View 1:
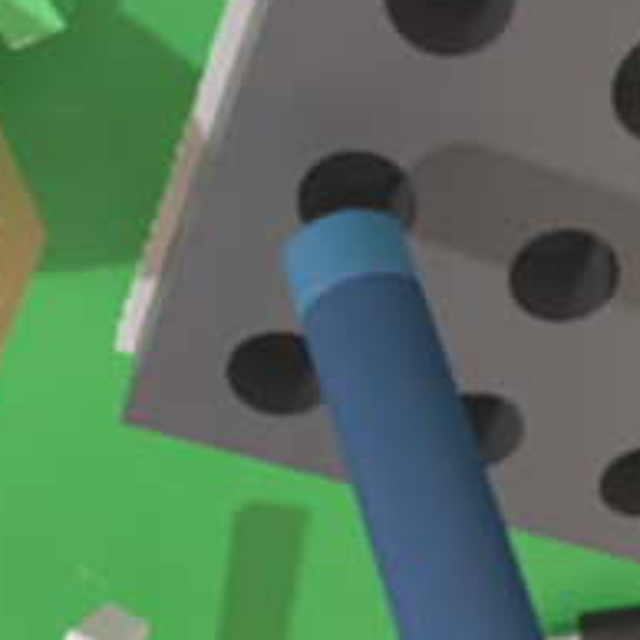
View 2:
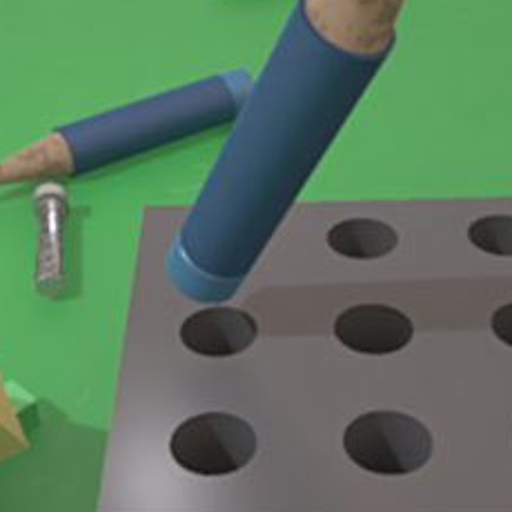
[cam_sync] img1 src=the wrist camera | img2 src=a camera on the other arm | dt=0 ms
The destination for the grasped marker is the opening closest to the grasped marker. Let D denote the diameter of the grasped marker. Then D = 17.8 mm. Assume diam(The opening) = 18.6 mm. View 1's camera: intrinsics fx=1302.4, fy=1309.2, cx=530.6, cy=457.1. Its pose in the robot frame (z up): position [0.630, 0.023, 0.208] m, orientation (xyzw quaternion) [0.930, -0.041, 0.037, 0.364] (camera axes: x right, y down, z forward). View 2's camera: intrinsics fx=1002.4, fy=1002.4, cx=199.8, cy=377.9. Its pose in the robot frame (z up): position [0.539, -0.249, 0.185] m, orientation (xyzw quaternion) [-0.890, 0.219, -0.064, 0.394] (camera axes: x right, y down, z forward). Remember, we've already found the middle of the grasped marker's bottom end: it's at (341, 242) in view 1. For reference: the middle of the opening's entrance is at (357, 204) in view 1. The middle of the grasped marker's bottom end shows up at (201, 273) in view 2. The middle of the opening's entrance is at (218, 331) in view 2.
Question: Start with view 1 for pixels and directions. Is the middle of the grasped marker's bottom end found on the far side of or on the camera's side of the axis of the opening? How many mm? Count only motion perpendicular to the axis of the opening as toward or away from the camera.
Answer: camera's side, 3 mm

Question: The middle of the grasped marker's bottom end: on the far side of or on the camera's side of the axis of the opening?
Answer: camera's side

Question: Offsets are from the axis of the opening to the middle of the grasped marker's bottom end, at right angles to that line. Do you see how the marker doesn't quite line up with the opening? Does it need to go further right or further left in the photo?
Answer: It needs to go further right.

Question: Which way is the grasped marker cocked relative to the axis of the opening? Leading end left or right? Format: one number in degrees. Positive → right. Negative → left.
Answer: -16

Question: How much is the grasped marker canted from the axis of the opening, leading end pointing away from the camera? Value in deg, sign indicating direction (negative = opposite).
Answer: -23

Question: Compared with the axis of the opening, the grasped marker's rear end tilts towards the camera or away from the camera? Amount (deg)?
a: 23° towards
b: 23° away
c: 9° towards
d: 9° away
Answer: b
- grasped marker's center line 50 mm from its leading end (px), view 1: (444, 555)
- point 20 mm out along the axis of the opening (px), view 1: (357, 278)
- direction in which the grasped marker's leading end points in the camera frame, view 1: [-0.32, -0.87, 0.36]
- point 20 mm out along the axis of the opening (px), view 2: (214, 262)
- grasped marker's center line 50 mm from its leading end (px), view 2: (288, 122)
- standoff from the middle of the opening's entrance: 16 mm
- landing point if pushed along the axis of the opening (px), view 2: (205, 325)
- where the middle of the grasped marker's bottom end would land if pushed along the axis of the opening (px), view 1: (342, 186)
